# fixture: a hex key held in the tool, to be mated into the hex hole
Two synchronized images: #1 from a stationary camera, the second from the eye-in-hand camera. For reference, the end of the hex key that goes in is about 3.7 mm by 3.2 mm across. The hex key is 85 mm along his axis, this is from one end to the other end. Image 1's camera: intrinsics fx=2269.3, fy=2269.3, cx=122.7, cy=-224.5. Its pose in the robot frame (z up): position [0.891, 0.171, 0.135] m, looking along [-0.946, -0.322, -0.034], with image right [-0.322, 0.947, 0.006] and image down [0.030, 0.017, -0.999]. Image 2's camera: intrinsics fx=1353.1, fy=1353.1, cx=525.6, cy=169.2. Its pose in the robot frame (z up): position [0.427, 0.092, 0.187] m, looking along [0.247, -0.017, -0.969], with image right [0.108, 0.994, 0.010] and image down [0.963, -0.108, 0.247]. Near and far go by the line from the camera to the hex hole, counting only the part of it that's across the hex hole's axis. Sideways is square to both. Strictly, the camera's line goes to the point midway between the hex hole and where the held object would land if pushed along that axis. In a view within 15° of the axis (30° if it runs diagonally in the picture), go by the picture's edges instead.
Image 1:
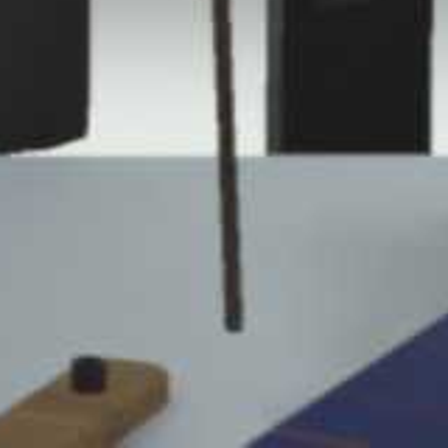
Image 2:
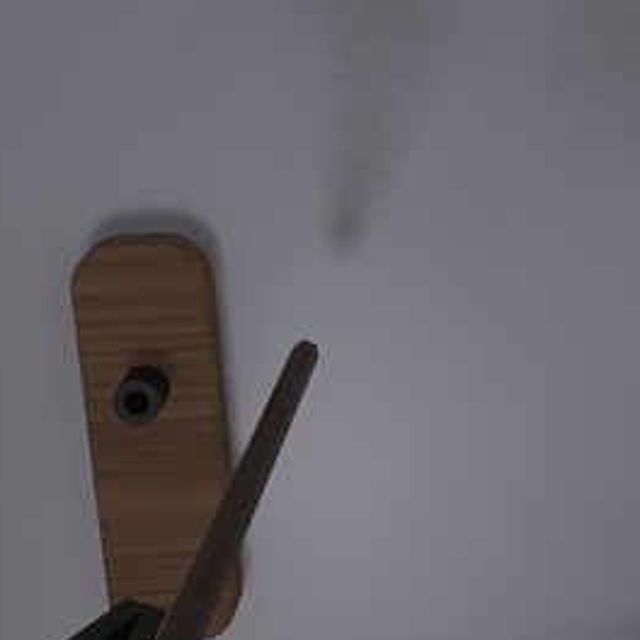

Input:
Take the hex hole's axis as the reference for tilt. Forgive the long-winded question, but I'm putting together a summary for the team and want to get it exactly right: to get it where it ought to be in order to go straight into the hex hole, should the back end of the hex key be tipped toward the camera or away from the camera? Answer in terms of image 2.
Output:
Toward

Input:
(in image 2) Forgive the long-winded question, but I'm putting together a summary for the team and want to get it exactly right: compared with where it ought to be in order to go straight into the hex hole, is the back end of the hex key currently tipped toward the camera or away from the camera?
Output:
Away

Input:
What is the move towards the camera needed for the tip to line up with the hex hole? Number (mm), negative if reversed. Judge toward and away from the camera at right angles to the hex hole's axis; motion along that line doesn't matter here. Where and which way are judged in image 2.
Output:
-20.8

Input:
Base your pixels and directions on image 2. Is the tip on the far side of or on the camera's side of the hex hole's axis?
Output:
camera's side

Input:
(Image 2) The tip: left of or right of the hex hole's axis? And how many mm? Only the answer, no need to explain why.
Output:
right, 17.0 mm

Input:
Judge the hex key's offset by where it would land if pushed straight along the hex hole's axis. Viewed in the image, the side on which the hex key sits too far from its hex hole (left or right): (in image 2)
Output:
Right

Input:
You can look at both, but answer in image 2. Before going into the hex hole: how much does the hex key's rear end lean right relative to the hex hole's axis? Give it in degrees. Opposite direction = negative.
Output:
-1
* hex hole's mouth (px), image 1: (88, 360)
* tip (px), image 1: (234, 330)
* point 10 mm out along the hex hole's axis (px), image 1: (89, 307)
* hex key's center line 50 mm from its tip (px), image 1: (223, 62)
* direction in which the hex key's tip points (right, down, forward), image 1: [0.04, 1.00, 0.06]
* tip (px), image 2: (306, 351)
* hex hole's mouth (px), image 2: (136, 403)
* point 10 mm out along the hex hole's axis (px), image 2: (116, 434)
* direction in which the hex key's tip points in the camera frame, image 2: [0.03, -0.29, 0.96]
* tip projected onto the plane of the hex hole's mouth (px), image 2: (312, 334)
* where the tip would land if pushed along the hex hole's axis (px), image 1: (234, 363)
